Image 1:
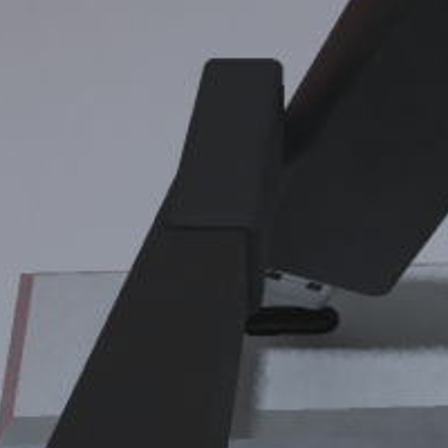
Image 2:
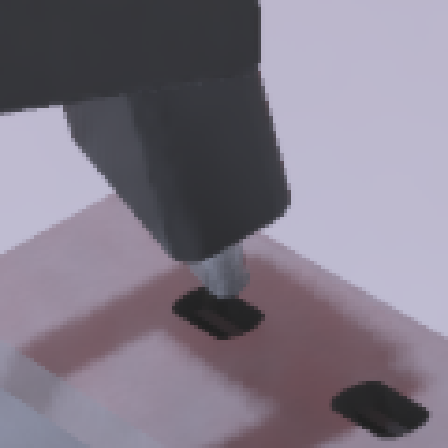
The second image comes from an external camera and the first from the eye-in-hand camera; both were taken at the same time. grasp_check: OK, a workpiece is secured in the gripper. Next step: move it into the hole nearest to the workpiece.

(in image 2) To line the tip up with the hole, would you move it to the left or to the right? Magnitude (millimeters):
left, 0.5 mm
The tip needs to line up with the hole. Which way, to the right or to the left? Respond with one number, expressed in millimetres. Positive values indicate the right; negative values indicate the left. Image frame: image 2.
-0.5
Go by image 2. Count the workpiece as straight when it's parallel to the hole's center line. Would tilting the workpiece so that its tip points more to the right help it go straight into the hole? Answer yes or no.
yes
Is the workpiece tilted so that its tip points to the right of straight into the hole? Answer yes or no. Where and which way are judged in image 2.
no
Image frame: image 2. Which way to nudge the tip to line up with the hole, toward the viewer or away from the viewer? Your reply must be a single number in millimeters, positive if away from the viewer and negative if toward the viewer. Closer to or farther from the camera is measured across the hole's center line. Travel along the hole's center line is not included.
-0.7
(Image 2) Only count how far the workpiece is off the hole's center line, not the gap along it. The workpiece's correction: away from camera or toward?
Toward the camera.
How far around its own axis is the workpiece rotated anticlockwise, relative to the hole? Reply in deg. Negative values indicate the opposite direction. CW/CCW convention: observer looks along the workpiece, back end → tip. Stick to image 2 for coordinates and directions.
-2
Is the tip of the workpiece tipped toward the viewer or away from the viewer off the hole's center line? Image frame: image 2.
away
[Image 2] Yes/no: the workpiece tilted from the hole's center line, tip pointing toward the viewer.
no
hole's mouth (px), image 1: (288, 320)
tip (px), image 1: (280, 290)
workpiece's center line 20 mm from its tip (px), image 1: (373, 152)
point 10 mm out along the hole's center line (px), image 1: (282, 247)
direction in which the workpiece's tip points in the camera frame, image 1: [-0.41, 0.60, 0.69]
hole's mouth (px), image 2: (217, 312)
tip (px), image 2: (204, 254)
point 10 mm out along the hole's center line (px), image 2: (157, 161)
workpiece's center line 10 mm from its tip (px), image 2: (172, 135)
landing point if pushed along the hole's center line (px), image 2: (224, 304)
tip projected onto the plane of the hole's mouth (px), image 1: (282, 314)
